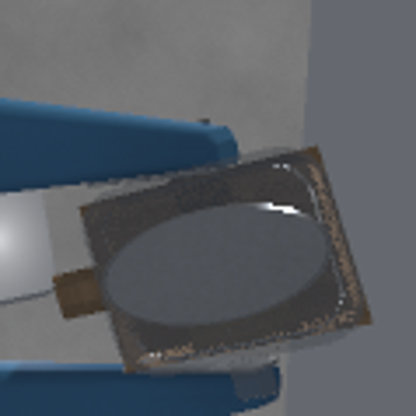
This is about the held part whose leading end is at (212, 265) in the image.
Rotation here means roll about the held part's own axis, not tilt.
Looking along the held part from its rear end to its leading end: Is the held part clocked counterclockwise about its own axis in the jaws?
no

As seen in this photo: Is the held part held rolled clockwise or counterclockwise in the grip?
counterclockwise

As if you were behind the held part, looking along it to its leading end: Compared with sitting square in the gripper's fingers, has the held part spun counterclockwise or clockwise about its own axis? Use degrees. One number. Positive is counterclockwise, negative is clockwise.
-5.7
